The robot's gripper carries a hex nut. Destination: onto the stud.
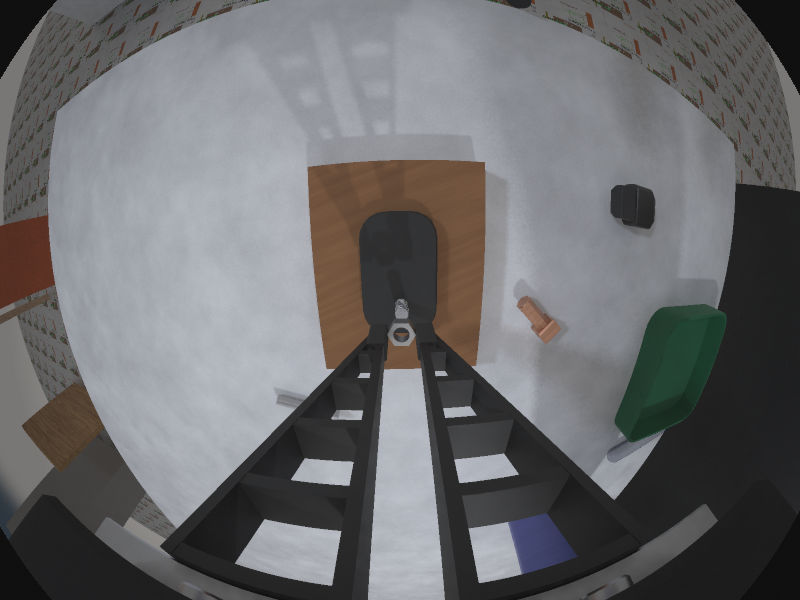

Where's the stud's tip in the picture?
[401, 314]

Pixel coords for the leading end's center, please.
[402, 329]

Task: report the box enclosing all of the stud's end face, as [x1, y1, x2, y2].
[395, 308, 408, 320]

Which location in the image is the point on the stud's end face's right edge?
[408, 314]

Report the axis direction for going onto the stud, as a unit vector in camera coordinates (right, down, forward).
[0.01, -0.32, 0.95]

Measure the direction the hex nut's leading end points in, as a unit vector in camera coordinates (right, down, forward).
[0.06, -0.34, 0.94]

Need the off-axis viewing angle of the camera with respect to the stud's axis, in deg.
21 degrees

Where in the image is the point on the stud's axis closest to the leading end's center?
[402, 324]

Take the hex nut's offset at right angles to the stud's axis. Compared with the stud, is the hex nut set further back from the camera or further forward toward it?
Further back

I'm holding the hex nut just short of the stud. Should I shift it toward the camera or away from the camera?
I should shift it toward the camera.

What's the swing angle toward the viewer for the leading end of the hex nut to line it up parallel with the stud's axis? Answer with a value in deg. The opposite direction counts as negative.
-1

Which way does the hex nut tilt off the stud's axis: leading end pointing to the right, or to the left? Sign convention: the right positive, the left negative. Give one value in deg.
+3

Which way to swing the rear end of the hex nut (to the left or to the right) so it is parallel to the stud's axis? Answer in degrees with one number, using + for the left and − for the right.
-3

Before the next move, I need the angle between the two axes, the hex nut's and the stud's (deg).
3 degrees
